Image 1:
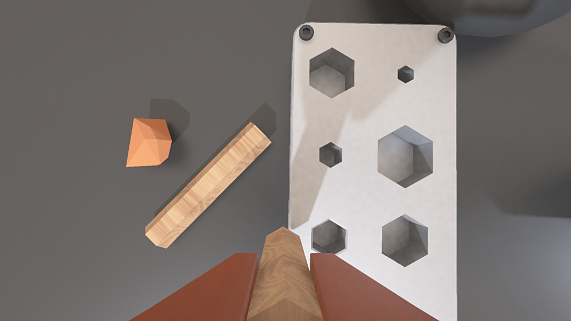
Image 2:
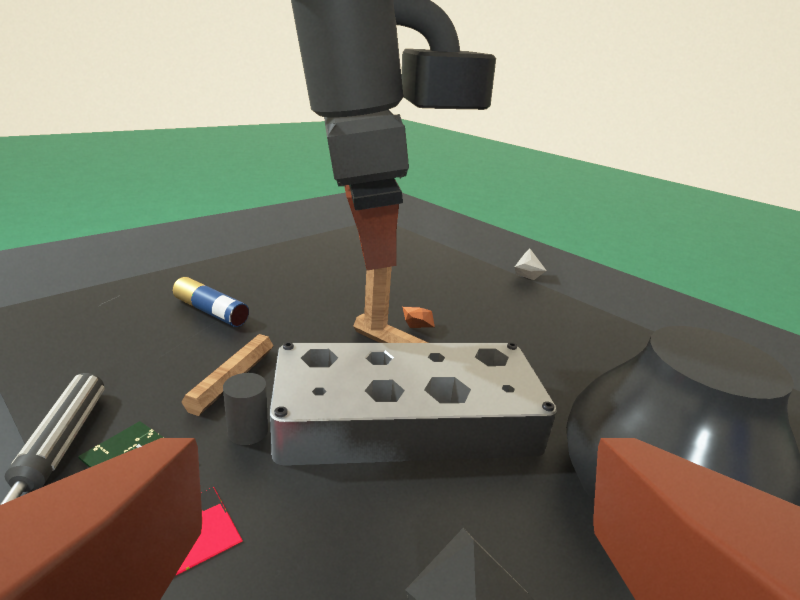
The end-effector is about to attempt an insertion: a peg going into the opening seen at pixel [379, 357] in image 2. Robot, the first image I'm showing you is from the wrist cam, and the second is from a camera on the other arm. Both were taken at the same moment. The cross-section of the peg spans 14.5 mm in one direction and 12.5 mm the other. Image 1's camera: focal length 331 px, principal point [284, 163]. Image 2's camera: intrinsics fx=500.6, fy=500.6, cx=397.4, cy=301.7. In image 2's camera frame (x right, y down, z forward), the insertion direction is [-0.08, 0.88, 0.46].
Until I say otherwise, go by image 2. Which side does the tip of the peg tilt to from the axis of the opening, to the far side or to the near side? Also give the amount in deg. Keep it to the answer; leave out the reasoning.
1 deg to the far side

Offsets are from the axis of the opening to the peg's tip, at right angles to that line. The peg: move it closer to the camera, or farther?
Closer

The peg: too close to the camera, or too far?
Too far

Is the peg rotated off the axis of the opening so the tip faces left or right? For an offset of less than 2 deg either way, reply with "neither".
neither

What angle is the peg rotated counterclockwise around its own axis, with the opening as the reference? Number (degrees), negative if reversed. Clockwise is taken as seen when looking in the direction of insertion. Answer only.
1
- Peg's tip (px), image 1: [282, 245]
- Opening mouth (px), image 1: [329, 238]
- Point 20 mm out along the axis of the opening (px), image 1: [337, 249]
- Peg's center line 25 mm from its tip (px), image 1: [283, 263]
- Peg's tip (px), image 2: [375, 325]
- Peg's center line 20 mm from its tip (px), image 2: [377, 296]
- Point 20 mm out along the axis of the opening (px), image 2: [381, 328]
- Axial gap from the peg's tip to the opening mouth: 11 mm
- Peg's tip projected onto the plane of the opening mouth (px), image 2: [374, 340]
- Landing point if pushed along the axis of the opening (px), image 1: [283, 240]

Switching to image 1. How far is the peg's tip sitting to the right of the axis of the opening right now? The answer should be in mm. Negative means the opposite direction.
-19

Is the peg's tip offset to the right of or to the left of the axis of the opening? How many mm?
19 mm left
